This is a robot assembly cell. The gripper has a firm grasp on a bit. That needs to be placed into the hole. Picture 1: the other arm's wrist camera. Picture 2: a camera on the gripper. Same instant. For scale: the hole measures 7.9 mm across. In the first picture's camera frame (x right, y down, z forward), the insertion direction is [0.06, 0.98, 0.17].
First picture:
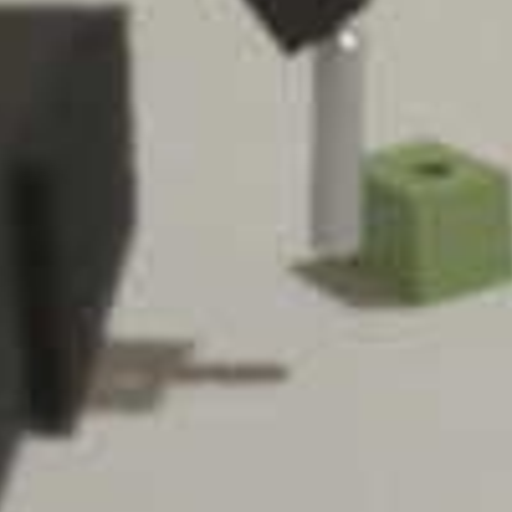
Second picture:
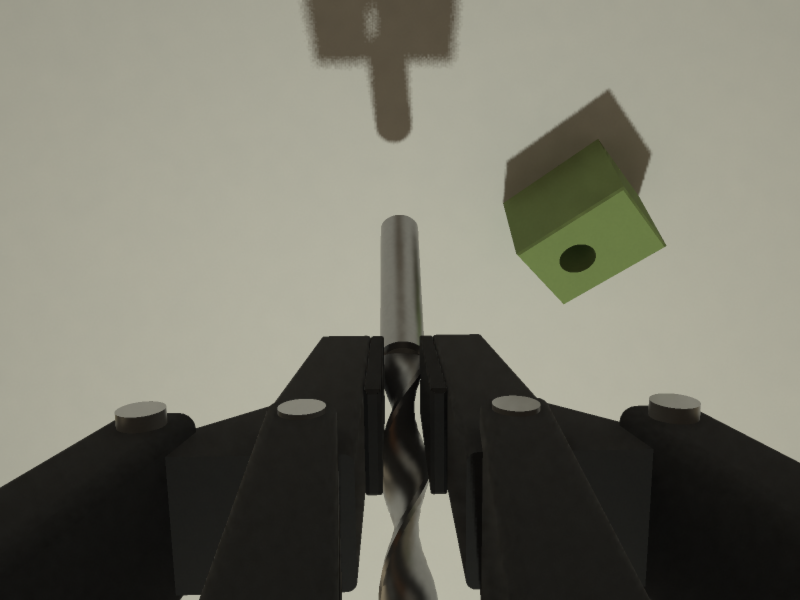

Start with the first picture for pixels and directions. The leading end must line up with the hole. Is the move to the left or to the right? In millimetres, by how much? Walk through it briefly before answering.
Leading end at [334, 249], hole at [431, 170]
Gap along the axis ≈ 0.4 mm
Pushed straight in, it lands at [334, 252]
Its miss has a component of 101.3 px to the left
Scale that way ≈ 6.2 px/mm
Offset = 101.3 / 6.2 = 16.3 mm
So: Right, 16.3 mm
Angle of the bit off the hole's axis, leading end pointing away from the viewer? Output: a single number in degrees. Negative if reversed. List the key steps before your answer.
If it were straight, the bit would be seen about 69° from end-on
It's seen about 68° from end-on
Its back end leans 69 - 68 = 1° toward the viewer, so its leading end points away from the viewer
So: +1
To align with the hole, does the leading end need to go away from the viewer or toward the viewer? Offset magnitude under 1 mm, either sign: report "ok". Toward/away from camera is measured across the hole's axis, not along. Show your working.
The first picture: leading end at [334, 249], hole at [431, 170]
The second picture: leading end at [399, 226], hole at [577, 258]
Let g be the gap along the axis, d the offset away from the first picture's camera, and s the offset to the right in the first picture
s ≈ -16.4 mm
In the first picture it looks -11.3 mm out along the axis: 0.95 g + 0.32 d + 0.01 s = -11.3
In the second picture it looks -31.0 mm across the axis (right is positive): 0.96 d - 0.27 s = -31.0
Solving: g = 0.7 mm, d = -36.9 mm
So: Away
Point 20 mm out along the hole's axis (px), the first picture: [425, 57]
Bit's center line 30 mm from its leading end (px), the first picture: [338, 60]
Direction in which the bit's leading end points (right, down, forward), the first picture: [-0.02, 0.98, 0.19]
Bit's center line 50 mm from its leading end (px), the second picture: [404, 440]
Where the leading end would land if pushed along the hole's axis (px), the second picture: [399, 225]
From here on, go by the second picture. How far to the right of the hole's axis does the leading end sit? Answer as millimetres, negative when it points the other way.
-35.2
